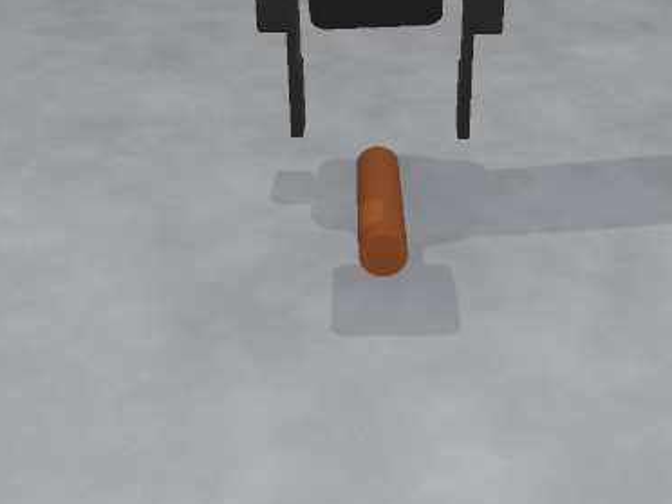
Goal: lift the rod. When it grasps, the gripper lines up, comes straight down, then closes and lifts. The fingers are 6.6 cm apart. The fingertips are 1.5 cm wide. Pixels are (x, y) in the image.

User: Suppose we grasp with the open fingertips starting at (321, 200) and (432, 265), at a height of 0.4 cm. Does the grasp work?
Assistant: Yes.
